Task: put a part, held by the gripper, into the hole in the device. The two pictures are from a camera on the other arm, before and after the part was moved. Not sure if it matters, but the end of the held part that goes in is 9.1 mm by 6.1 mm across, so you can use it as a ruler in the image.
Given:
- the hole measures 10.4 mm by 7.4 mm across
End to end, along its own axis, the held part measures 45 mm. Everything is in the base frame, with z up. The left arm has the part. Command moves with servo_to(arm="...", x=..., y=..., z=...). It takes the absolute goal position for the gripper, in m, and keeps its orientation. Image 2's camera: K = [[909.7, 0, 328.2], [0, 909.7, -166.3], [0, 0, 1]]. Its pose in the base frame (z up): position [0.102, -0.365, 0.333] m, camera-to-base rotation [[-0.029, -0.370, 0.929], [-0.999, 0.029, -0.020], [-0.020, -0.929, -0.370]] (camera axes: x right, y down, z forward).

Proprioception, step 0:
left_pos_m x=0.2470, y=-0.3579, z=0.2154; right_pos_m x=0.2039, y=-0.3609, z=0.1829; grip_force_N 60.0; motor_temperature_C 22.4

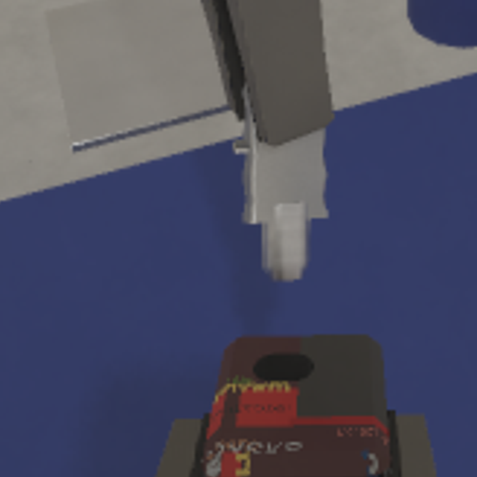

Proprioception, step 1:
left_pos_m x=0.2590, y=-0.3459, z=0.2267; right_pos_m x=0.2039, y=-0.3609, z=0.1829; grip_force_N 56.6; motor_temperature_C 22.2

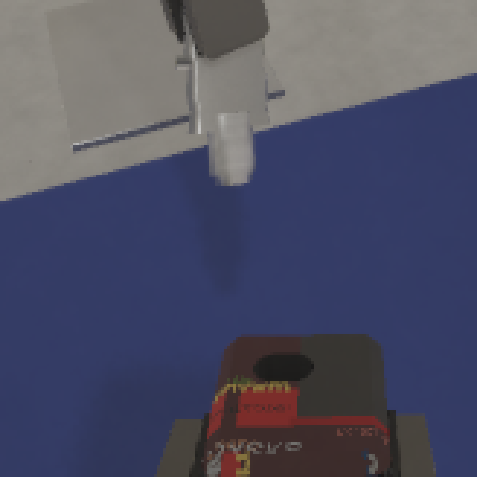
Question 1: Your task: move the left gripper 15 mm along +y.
servo_to(arm="left", x=0.2590, y=-0.3309, z=0.2267)
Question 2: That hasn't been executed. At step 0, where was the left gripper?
x=0.2470, y=-0.3579, z=0.2154
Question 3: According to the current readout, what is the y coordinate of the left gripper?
-0.3459
